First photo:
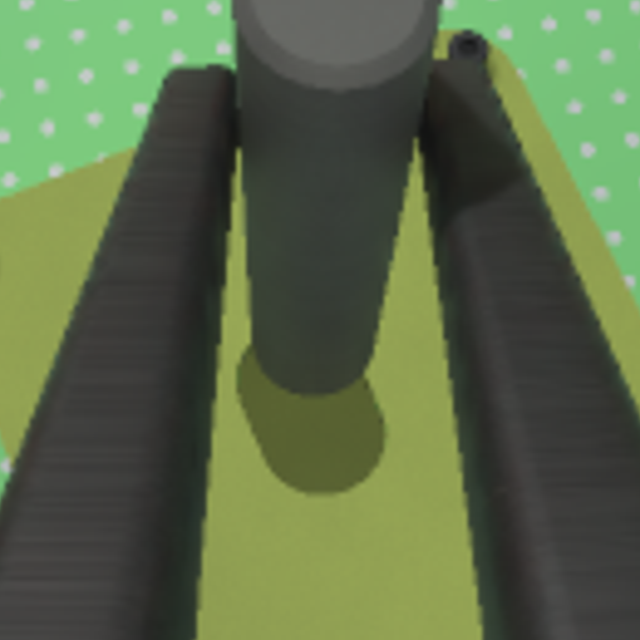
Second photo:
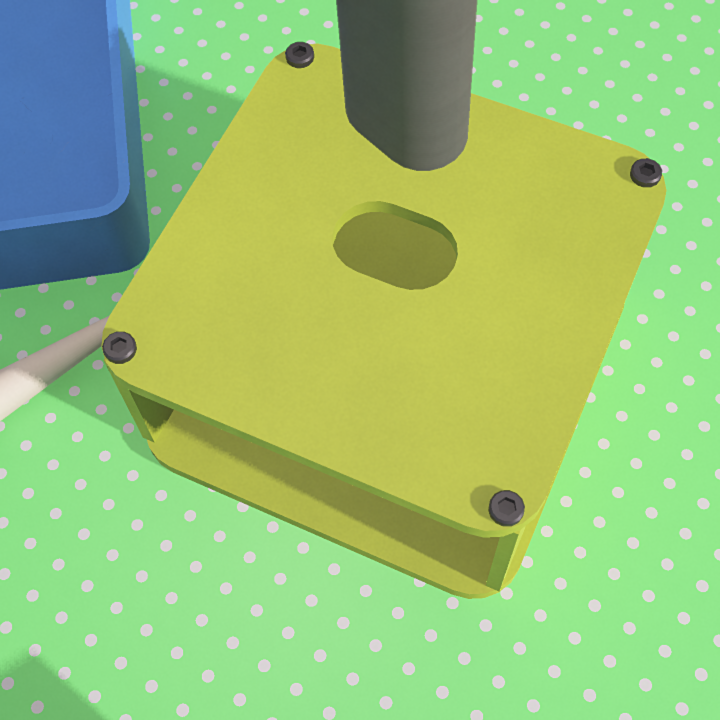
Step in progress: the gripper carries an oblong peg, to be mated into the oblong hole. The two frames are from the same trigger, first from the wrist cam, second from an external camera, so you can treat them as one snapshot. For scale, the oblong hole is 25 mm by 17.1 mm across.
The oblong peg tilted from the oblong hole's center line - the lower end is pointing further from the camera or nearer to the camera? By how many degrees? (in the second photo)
Further, 1°
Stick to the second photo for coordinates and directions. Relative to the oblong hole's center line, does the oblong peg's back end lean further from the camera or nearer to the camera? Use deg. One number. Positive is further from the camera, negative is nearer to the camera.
-1
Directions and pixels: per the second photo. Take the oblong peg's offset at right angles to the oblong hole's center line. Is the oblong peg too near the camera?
Yes
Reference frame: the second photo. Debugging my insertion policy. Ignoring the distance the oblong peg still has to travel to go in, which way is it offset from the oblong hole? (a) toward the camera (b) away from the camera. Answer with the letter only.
a
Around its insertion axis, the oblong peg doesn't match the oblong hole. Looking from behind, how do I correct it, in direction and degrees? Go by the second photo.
Counter-clockwise by 22°
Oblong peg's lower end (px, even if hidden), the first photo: (312, 305)
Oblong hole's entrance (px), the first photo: (310, 407)
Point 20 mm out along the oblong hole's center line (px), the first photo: (309, 371)
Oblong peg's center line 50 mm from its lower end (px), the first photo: (322, 150)
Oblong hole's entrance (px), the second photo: (394, 244)
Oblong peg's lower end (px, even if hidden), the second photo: (406, 125)
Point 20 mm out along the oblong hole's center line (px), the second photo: (395, 183)
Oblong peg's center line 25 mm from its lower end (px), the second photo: (405, 14)
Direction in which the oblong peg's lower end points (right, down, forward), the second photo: [0.04, 0.44, 0.90]
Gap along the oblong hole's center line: 39.6 mm
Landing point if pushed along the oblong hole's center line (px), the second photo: (403, 255)
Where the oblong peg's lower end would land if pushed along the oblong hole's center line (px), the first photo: (314, 386)
